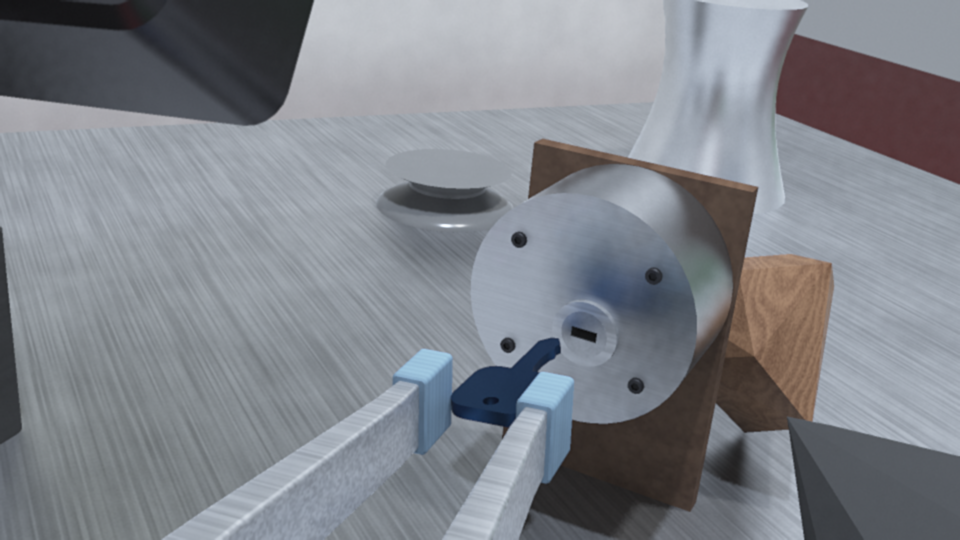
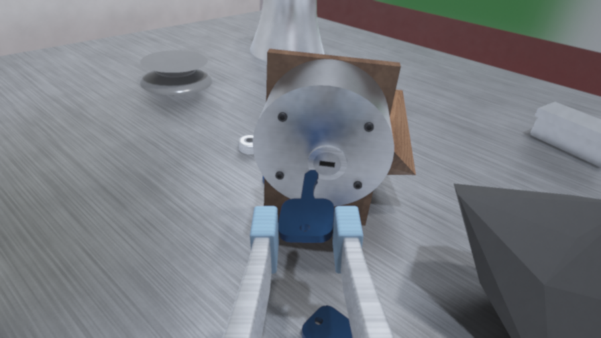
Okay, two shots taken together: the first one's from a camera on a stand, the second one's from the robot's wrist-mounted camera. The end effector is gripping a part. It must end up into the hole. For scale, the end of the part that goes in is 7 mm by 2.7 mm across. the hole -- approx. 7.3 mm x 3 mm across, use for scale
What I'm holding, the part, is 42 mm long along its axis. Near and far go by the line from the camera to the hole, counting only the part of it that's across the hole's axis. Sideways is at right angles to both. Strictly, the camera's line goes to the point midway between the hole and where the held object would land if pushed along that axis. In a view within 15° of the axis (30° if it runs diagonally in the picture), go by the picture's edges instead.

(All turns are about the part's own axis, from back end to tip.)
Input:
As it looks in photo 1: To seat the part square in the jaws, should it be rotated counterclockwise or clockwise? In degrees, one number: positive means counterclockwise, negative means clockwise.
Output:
-5.1
